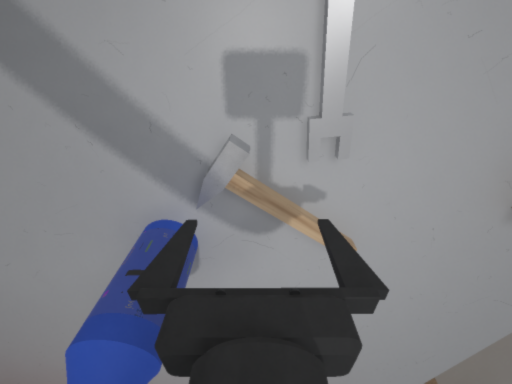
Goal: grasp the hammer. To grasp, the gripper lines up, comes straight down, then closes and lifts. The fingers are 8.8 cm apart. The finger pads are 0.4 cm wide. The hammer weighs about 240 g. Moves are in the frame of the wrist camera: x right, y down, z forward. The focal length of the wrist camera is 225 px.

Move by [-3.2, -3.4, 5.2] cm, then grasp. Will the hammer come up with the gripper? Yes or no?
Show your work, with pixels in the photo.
Open fingertips: [177, 179] and [269, 178]
Their height above the table: 1.5 cm
Way in: clear.
The fingers overlap it by 0.6 cm from their tips.
Width at the pads: 4.0 cm
Once gripped, the pads press on it about 35° from head-on.
Weight: about 240 g
Center of mass: [232, 176], 1.0 cm horizontally from the middle of where it's gripped
The pads can hold that.
Answer: Yes

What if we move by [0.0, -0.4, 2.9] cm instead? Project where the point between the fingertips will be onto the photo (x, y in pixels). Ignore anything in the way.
[257, 211]

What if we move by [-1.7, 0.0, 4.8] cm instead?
[238, 214]

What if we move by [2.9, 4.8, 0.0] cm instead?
[296, 286]

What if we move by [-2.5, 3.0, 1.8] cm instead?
[226, 254]
